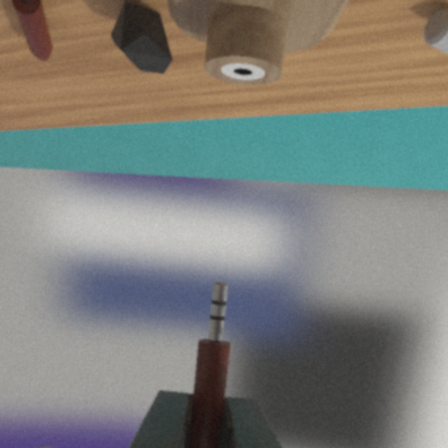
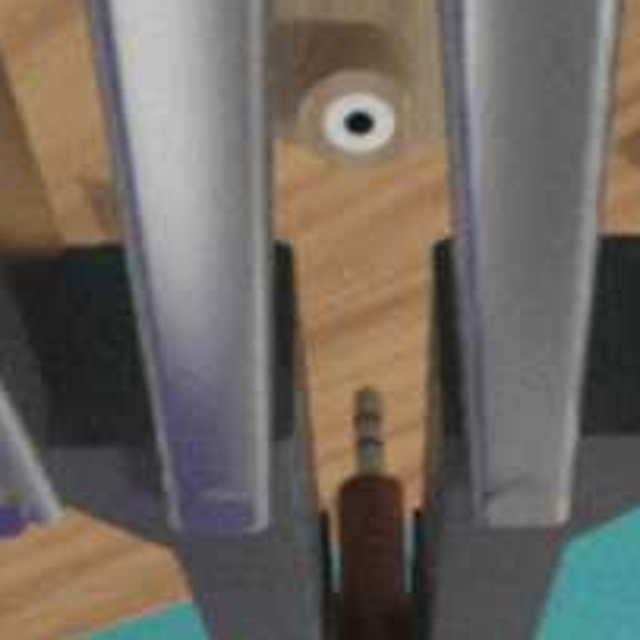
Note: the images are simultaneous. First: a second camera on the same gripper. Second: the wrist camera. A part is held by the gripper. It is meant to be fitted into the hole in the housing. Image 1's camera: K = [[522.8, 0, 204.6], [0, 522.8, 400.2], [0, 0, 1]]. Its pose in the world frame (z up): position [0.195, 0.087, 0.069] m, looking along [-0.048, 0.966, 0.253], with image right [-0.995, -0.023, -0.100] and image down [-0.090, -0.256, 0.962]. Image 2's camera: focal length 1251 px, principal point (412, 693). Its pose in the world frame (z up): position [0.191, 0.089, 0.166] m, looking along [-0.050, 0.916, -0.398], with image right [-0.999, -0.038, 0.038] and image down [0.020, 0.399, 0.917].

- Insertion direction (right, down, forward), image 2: [-0.04, -0.92, 0.40]
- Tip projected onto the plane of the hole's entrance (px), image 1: (243, 71)
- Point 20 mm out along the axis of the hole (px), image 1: (232, 172)
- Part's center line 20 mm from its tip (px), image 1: (212, 366)
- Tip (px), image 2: (367, 392)
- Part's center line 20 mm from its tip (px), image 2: (371, 537)
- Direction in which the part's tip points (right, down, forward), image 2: [-0.04, -0.92, 0.40]
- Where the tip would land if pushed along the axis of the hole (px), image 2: (359, 123)

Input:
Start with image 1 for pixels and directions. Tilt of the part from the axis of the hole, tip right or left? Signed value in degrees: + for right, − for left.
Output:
0
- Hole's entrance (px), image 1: (243, 71)

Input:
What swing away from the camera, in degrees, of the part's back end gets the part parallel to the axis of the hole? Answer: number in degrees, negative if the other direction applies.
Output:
0

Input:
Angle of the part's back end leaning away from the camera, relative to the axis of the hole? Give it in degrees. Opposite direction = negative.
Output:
0
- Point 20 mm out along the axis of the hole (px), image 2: (362, 238)
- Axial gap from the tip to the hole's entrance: 43.8 mm
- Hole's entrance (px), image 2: (359, 123)
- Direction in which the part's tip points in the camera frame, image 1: [0.10, -0.96, -0.25]
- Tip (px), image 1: (221, 282)
